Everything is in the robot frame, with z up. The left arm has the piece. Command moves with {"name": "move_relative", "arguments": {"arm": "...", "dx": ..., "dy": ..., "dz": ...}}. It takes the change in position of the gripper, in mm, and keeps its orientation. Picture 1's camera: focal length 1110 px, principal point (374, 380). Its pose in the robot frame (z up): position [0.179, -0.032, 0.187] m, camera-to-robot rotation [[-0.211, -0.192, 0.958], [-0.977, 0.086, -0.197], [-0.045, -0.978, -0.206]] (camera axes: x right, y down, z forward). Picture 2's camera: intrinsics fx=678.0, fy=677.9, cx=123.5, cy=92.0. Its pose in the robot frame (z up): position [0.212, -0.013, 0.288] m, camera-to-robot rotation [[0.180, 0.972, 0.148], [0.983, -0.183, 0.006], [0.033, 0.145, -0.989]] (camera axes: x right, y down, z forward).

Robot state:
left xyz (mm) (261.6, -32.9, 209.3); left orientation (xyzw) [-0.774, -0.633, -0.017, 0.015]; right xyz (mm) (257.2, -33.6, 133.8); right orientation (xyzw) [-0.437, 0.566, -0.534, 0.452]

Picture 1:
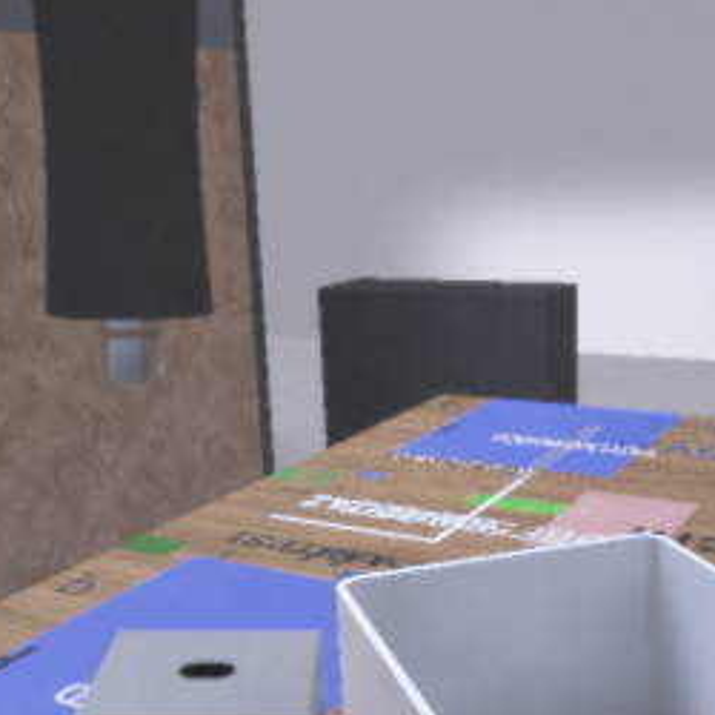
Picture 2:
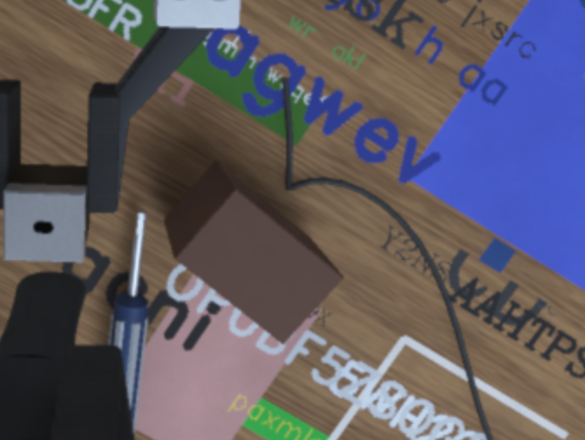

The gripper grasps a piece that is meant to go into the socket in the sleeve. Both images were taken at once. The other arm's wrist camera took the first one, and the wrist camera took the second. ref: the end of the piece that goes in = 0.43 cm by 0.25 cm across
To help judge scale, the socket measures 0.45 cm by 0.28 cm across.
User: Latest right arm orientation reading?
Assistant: [-0.437, 0.566, -0.534, 0.452]
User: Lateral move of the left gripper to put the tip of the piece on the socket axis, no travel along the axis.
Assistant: {"name": "move_relative", "arguments": {"arm": "left", "dx": -2.5, "dy": -4.6, "dz": -0.2}}
